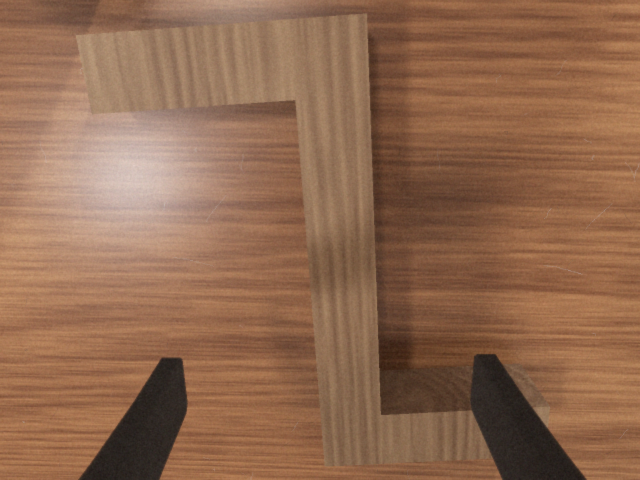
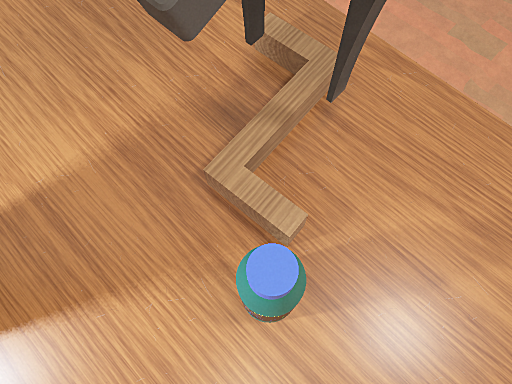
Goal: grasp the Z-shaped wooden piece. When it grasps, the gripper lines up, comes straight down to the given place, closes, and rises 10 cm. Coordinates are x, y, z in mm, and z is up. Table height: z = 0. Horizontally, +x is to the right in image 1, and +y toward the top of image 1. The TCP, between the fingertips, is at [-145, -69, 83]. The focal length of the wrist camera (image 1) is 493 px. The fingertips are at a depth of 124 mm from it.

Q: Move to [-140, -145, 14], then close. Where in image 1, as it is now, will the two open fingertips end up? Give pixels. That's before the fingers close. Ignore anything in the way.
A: [254, 438] and [421, 437]

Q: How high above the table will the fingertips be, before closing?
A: 14 mm

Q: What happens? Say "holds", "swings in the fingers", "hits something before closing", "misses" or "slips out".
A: hits something before closing
